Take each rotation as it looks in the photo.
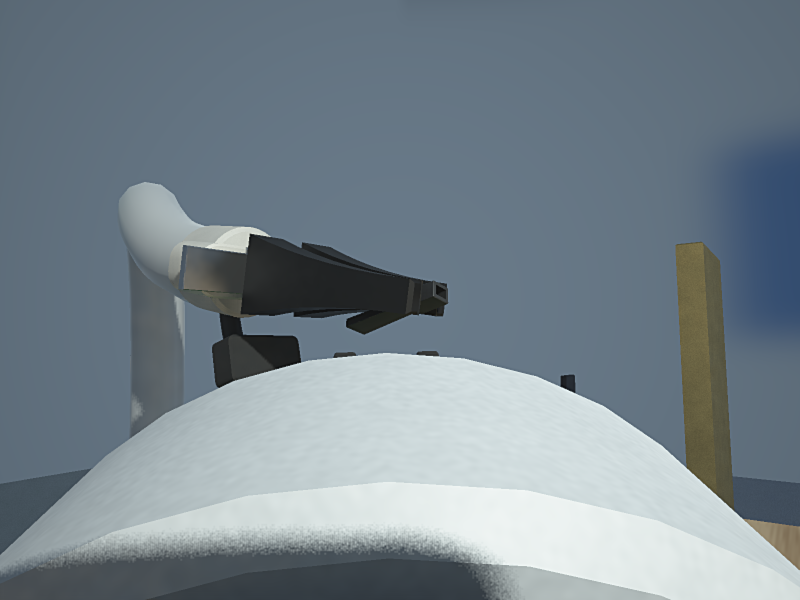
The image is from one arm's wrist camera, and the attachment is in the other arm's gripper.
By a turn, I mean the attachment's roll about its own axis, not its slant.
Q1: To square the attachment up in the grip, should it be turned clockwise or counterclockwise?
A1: Counterclockwise
